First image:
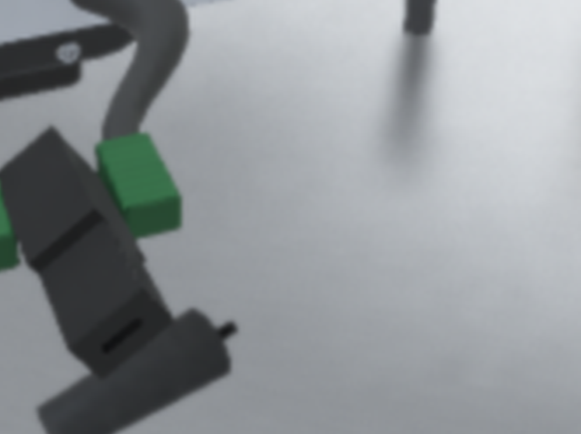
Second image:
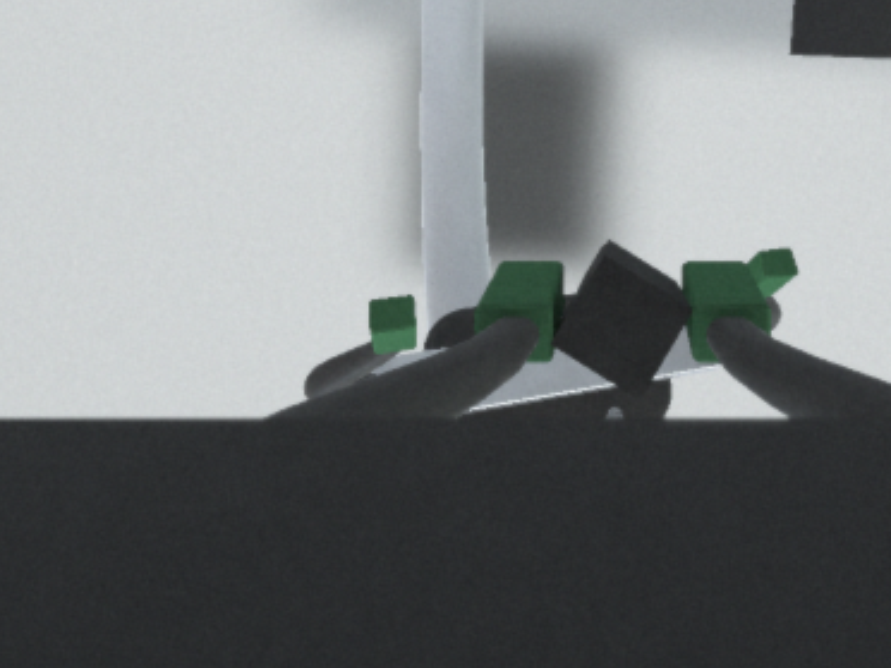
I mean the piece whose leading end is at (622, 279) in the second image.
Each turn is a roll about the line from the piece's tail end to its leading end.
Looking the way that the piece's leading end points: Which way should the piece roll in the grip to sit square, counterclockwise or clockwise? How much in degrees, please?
counterclockwise, 31°
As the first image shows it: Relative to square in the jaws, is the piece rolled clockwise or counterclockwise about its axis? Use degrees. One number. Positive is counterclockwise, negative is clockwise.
31
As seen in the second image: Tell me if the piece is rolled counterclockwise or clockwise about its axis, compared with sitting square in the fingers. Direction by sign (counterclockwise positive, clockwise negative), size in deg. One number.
-31
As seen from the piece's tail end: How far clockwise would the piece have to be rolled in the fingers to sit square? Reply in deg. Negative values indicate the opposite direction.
-31
